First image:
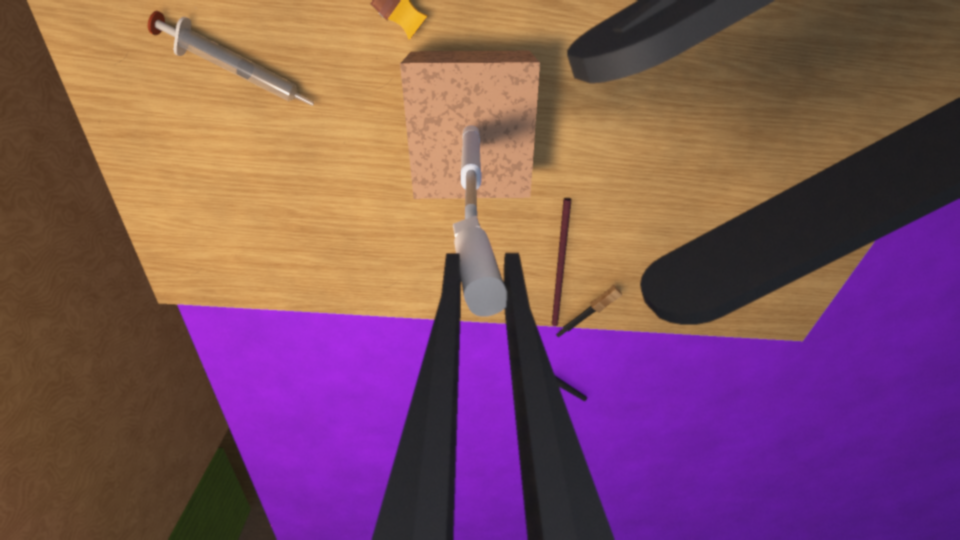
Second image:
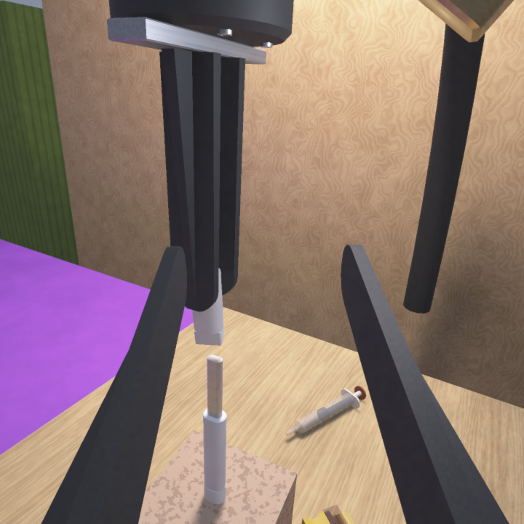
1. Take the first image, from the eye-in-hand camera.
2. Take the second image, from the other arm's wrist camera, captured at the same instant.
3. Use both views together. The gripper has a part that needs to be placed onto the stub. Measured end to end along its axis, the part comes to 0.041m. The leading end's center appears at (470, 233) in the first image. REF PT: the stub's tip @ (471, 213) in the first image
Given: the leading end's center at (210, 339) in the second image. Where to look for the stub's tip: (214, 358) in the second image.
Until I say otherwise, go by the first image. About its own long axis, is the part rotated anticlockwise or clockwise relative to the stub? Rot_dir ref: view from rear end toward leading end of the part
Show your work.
Across its leading end, its midline runs from (458, 238) to (481, 229)
Matched to the stub, that would run from (457, 234) to (482, 232)
So it's rolled about 19° anticlockwise
Answer: Anticlockwise
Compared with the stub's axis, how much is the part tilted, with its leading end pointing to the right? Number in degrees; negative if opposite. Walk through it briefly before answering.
Leading end at (470, 233)
30 mm back along its center line: (481, 277)
If it were straight, that would be at (469, 277)
The difference has a component of 11.5 px to the right
At about 3.0 px/mm, that's 11.5 / 3.0 = 3.8 mm
Its rear end leans asin(3.8 / 30) = 7° that way, so its leading end points to the left
Answer: -7
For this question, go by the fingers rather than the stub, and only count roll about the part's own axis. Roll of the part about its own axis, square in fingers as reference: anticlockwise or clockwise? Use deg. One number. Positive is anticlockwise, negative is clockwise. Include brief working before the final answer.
Across its leading end, its midline runs from (458, 238) to (481, 229)
Square in the fingers, that would run from (457, 234) to (482, 232)
So it's rolled about 19° anticlockwise
Answer: 19
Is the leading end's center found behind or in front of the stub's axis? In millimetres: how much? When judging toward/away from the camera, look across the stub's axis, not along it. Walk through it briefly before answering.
The first image: leading end at (470, 233), stub at (471, 213)
The second image: leading end at (210, 339), stub at (214, 358)
Let g be the gap along the axis, d the offset away from the first image's camera, and s the offset to the right in the first image
s ≈ -0.4 mm
In the first image it looks 7.7 mm out along the axis: 0.45 g + 0.89 d = 7.7
In the second image it looks 10.1 mm out along the axis: 0.81 g + 0.31 d - 0.5 s = 10.1
Solving: g = 11.0 mm, d = 3.1 mm
Answer: Behind, 3.1 mm
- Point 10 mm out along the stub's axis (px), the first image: (471, 225)
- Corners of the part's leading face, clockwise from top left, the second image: (199, 332), (224, 333), (221, 346), (195, 344)
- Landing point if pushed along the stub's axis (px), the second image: (210, 356)
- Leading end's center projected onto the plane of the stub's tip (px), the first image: (470, 220)
